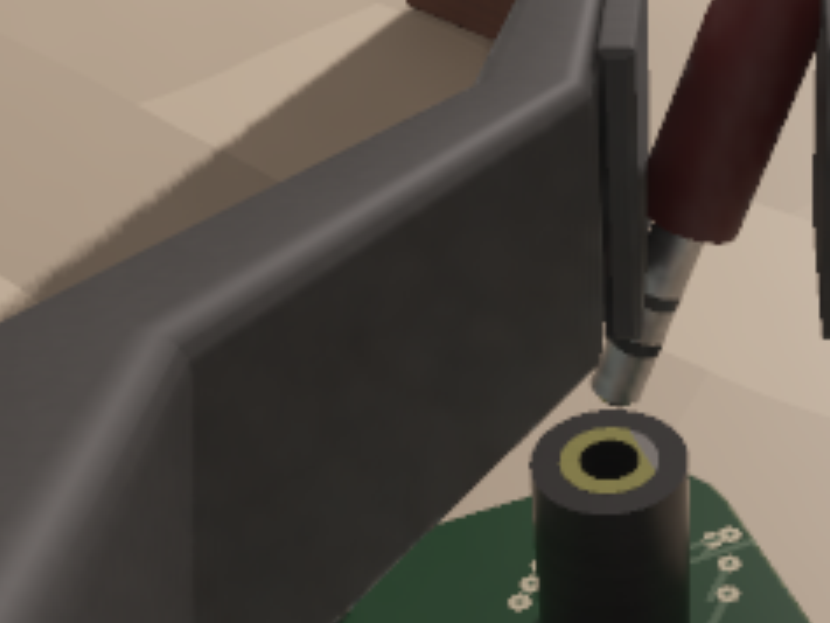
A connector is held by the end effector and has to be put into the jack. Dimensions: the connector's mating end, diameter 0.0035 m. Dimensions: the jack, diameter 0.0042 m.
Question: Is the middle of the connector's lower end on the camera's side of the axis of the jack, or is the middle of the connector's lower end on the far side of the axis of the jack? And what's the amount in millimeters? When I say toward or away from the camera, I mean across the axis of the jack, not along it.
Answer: 1.5 mm to the camera's side
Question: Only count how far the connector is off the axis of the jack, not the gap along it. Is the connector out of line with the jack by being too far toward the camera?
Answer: Yes
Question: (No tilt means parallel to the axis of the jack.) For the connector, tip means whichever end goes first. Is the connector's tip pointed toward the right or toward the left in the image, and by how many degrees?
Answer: Toward the left, 21°
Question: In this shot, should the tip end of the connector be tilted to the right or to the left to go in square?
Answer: It should be tilted to the right.
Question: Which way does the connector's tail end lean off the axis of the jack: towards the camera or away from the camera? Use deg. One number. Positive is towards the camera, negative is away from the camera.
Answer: -7
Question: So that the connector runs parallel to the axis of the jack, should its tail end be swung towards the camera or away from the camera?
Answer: towards
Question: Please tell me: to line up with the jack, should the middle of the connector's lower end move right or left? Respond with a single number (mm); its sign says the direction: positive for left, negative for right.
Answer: 0.4
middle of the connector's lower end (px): (612,395)
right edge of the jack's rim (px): (639,458)
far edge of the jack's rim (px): (608,440)
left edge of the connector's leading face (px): (594,391)
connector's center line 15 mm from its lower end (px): (691,200)
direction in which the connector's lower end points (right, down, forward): [-0.35, 0.86, 0.36]
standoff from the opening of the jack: 6.7 mm
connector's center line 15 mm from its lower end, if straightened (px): (605,204)
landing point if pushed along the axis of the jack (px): (615,474)
